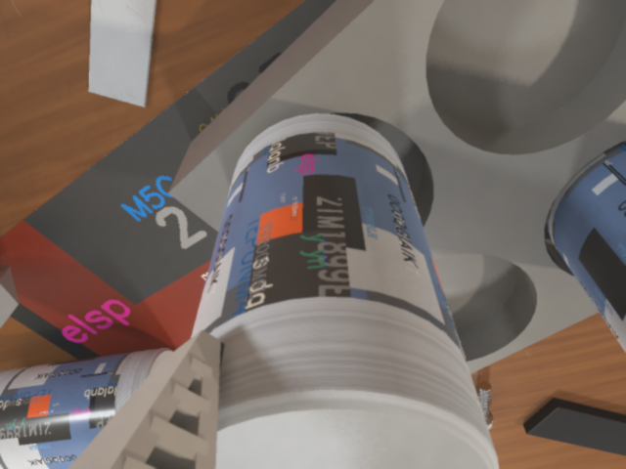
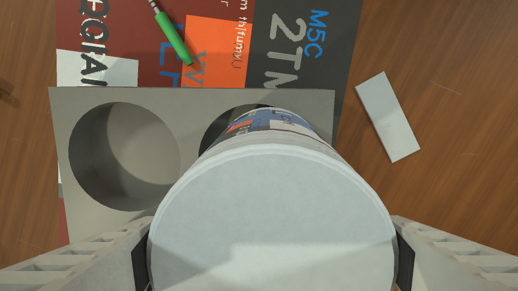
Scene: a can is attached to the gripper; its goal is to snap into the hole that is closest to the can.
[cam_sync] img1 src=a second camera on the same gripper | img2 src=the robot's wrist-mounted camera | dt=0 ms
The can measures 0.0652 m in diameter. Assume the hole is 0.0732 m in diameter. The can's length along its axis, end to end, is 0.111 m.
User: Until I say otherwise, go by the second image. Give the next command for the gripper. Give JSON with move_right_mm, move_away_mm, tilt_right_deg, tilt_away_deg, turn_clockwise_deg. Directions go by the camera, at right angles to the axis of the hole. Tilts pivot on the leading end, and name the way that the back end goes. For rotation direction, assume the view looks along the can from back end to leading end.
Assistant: {"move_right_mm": -8.7, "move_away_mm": 2.8, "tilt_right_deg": 0, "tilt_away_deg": 0, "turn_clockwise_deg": 0}

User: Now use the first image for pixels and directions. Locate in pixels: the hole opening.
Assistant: [338, 202]

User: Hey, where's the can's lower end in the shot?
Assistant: [319, 193]

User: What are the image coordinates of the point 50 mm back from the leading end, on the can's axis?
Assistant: [321, 283]

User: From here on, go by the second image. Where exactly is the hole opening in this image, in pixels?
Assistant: [255, 161]

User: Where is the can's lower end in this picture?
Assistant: [269, 158]

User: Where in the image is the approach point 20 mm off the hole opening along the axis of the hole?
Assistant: [253, 170]

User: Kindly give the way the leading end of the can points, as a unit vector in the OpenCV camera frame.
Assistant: [0.03, -0.21, 0.98]

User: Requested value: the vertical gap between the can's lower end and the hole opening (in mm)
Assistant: 1.1 mm

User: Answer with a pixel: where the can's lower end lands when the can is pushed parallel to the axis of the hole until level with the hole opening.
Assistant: [269, 158]

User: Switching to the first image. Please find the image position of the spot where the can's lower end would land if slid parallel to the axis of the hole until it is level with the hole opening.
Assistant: [319, 191]

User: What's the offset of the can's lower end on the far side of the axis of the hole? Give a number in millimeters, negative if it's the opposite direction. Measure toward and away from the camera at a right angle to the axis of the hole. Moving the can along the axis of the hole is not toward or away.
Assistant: -5.6

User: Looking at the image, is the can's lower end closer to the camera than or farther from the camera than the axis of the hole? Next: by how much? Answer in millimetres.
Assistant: Closer, 5.6 mm
